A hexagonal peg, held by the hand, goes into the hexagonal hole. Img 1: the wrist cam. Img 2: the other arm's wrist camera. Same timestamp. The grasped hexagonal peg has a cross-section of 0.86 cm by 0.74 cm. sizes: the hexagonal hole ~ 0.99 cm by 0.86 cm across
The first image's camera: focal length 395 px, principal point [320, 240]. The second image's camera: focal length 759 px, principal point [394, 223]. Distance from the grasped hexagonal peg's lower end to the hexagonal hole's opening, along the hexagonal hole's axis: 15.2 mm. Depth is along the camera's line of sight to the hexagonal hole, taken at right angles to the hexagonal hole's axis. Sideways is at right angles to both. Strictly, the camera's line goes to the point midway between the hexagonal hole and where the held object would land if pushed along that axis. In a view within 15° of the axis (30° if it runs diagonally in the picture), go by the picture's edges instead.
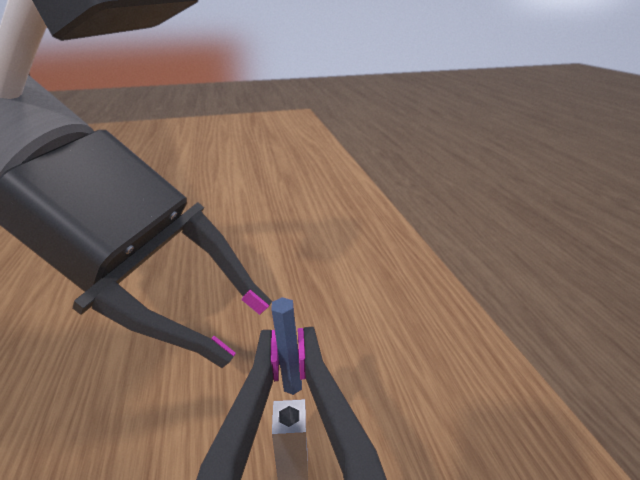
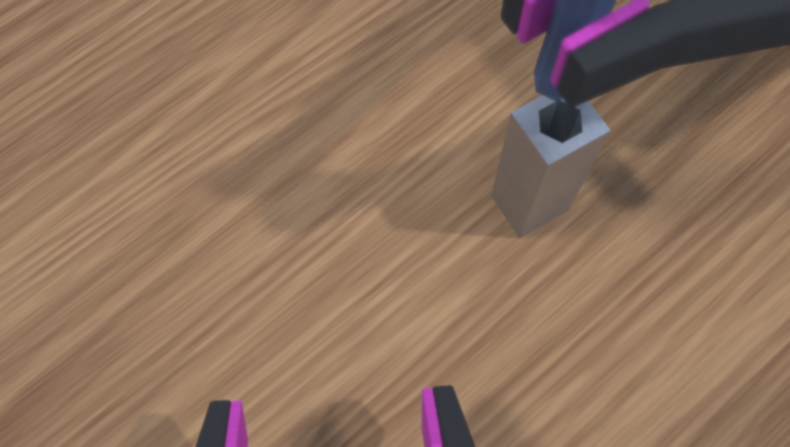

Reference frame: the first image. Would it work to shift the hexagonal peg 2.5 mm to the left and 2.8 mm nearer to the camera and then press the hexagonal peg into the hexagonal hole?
Not yet. Tilt the hexagonal peg's rear end 2 degrees to the right, pivoting on its lower end. Then make that move, and guide it straight in.
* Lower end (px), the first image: [292, 386]
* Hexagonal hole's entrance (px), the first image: [289, 416]
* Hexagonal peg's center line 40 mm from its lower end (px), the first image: [283, 313]
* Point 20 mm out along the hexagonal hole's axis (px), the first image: [286, 385]
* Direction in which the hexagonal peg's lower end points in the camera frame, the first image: [0.05, 0.84, 0.53]
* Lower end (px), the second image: [554, 81]
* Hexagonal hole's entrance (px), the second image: [560, 121]
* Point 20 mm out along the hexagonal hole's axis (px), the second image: [579, 69]
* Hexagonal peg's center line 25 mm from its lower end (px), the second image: [584, 3]
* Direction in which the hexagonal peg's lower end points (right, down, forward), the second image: [0.01, 0.30, 0.95]
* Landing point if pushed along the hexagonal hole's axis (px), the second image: [542, 119]
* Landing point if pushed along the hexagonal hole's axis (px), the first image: [294, 409]
